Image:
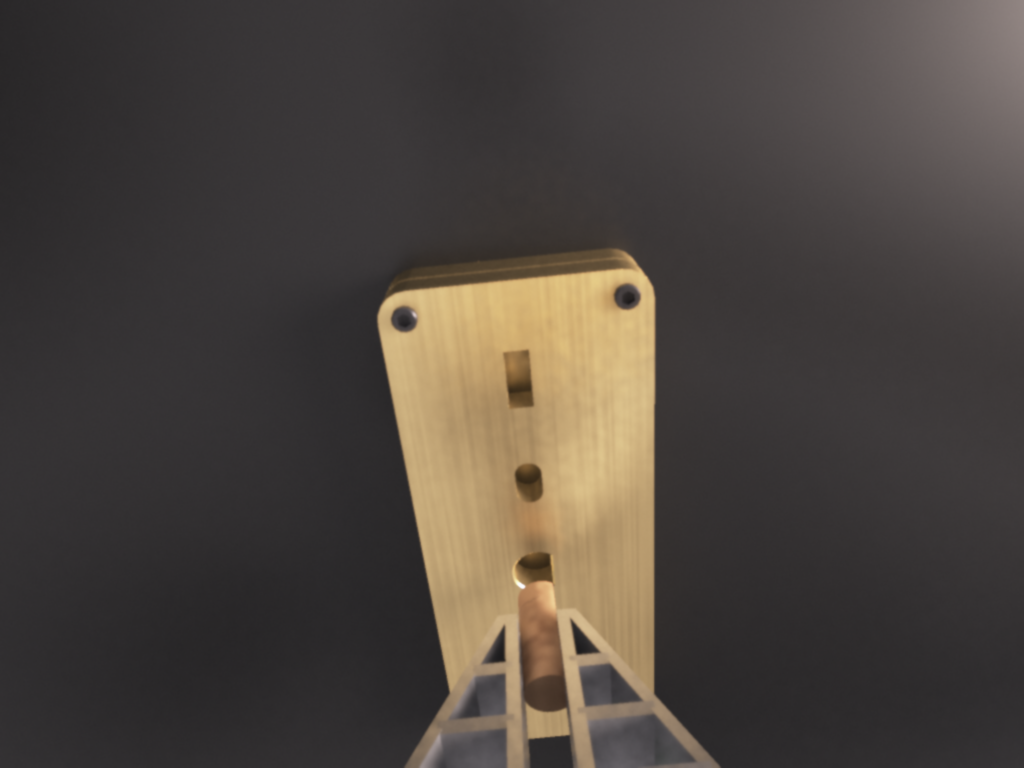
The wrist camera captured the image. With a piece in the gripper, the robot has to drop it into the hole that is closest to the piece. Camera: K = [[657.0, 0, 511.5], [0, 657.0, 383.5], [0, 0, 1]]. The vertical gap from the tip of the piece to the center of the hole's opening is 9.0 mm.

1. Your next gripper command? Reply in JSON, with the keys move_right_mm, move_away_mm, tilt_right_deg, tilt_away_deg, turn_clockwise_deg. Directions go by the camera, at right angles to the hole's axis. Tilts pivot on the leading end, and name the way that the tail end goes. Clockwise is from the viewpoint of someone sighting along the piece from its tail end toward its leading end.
{"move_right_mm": 0.0, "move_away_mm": 0.0, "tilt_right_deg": 0, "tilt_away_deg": 0, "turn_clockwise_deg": 0}
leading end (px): (540,598)
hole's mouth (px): (537,571)
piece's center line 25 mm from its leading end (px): (550,691)
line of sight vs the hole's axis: 42°
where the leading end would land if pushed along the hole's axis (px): (537,571)
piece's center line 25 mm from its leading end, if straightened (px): (550,691)
